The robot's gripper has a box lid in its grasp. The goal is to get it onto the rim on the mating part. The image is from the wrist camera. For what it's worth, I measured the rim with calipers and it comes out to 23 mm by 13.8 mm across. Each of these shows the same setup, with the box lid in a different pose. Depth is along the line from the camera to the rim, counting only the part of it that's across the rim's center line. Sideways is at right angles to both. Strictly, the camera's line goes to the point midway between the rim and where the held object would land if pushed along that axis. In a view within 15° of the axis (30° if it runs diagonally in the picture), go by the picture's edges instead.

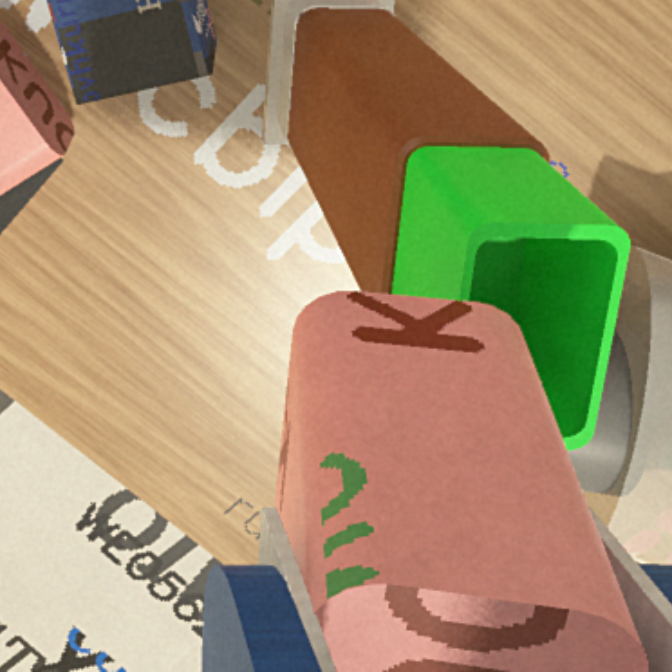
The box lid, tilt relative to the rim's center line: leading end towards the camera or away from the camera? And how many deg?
1 degree towards
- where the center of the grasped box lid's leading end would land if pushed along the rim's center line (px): (384, 408)

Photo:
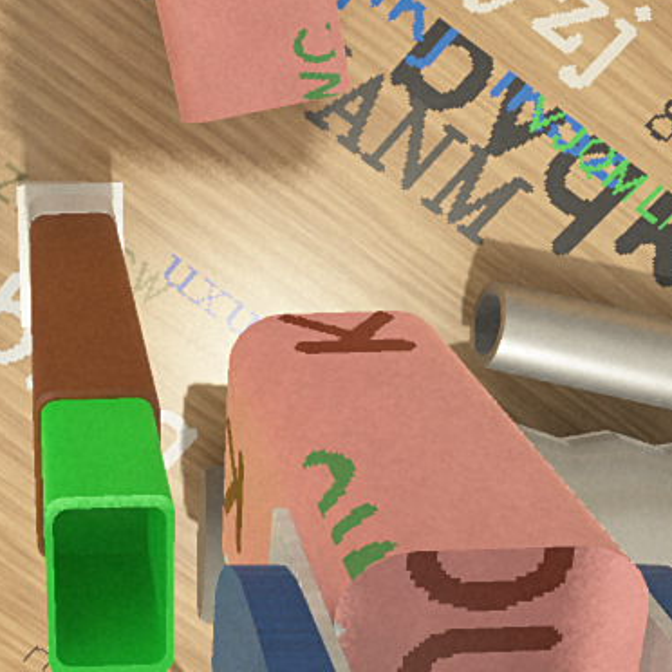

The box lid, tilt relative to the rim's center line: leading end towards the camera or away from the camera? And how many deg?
0 degrees

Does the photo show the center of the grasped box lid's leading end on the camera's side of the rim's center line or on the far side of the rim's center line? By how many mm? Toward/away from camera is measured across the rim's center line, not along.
18 mm to the camera's side
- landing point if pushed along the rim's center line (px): (298, 390)

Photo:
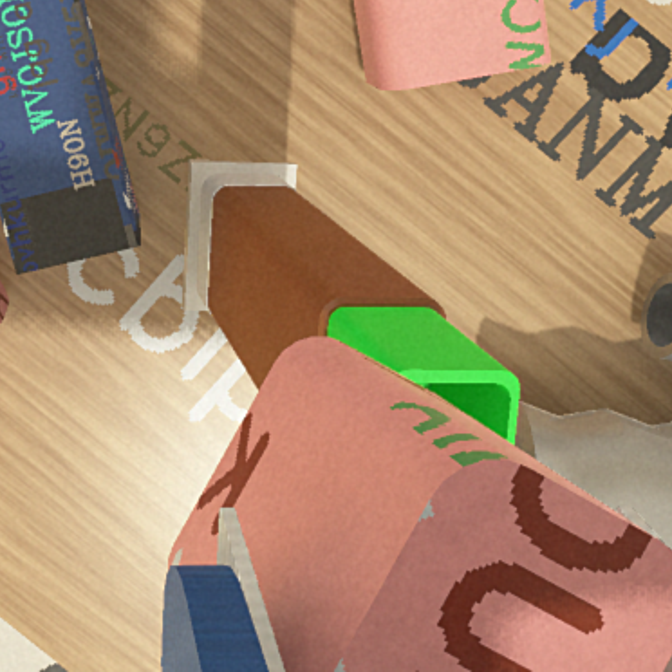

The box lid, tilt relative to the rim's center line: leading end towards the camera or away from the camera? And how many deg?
4 degrees away

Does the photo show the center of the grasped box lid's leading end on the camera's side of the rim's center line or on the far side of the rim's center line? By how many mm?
14 mm to the camera's side
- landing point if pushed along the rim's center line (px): (279, 443)

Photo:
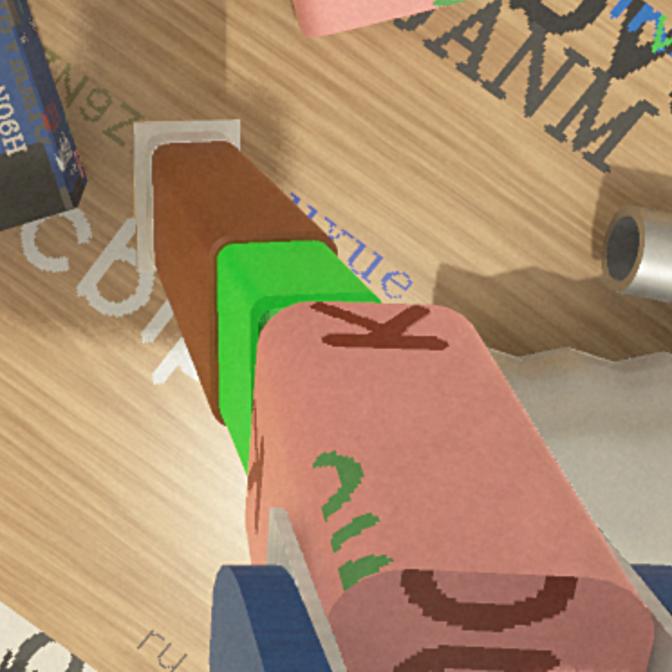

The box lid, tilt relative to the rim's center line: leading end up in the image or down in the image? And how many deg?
11 degrees up

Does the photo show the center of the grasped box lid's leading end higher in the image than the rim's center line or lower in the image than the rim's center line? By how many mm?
2 mm higher
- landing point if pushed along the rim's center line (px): (317, 379)

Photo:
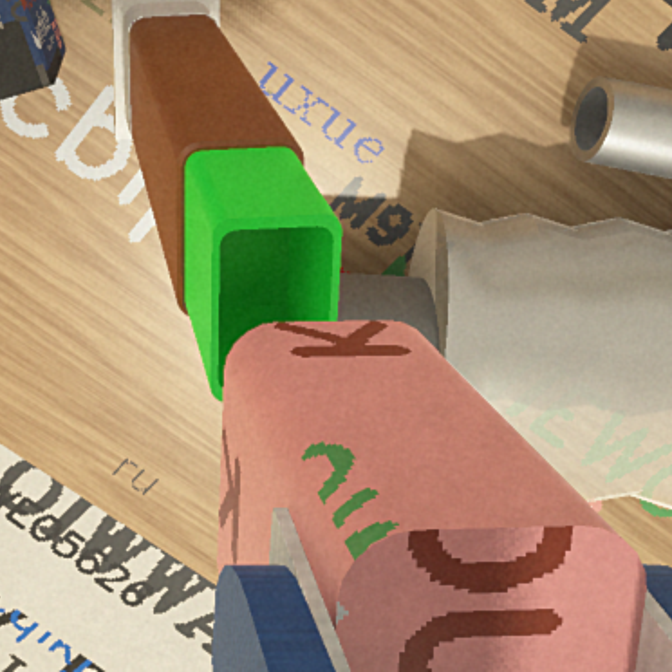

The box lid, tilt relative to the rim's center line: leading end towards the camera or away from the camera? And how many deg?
6 degrees away

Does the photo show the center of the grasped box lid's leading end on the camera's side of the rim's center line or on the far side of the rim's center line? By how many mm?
4 mm to the far side
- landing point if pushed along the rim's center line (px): (274, 345)

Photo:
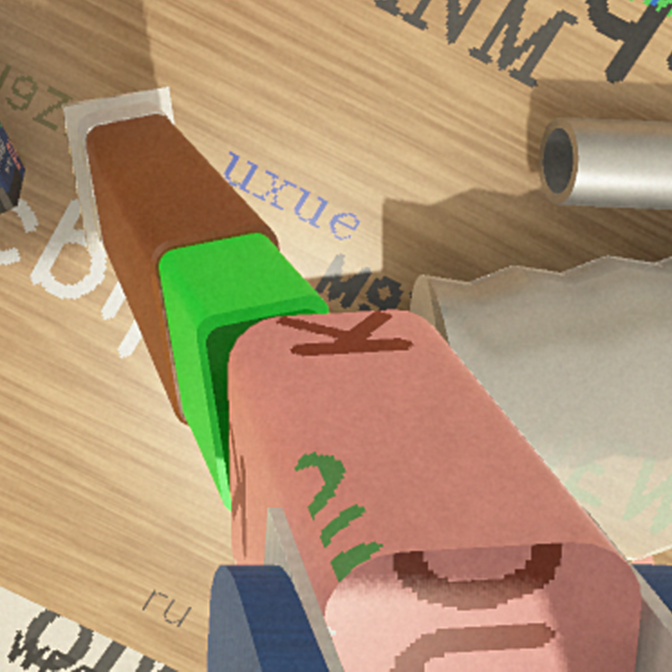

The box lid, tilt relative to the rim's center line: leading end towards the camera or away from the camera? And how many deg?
0 degrees

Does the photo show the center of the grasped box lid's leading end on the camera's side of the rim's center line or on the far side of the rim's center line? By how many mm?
0 mm
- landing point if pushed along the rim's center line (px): (292, 392)

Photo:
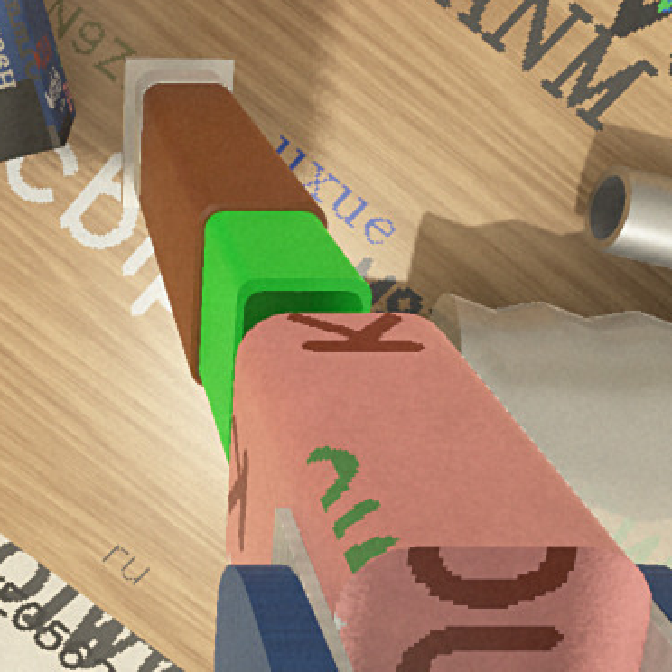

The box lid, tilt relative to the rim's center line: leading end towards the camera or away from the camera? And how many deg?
0 degrees

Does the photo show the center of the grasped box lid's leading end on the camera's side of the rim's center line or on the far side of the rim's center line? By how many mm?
0 mm
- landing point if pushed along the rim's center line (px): (298, 380)

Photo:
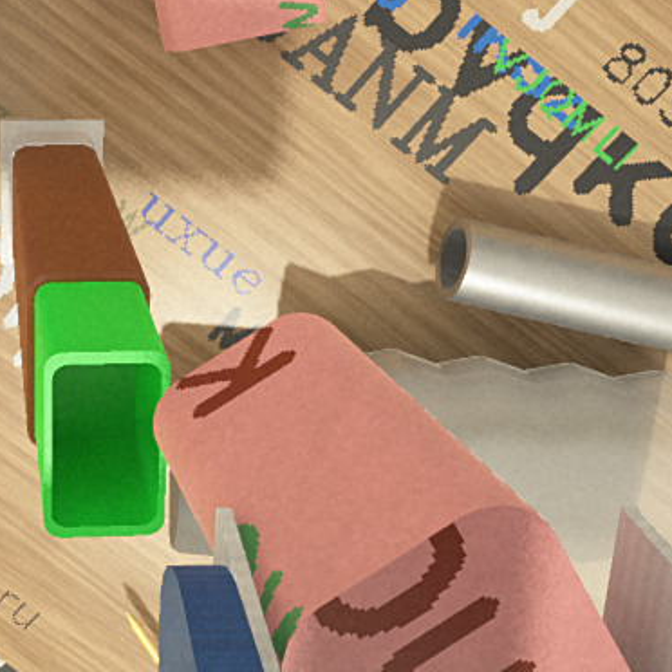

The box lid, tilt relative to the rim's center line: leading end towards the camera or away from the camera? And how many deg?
1 degree away

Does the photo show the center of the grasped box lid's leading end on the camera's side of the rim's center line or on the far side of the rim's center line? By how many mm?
3 mm to the camera's side
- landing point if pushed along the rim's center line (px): (246, 371)
